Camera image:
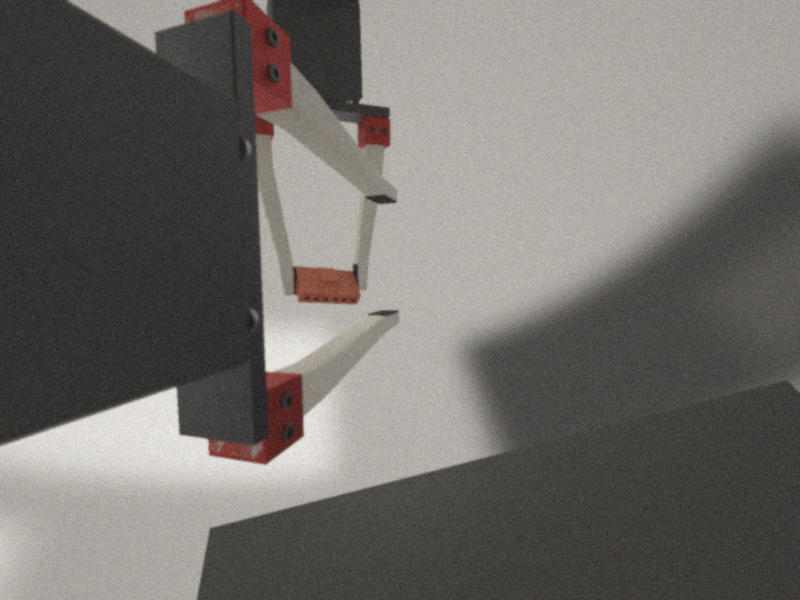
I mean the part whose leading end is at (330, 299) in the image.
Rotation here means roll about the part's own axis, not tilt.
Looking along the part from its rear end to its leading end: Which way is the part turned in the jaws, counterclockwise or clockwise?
Counterclockwise
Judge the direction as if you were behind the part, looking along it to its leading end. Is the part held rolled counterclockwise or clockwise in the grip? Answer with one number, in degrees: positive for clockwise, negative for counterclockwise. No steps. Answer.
-9
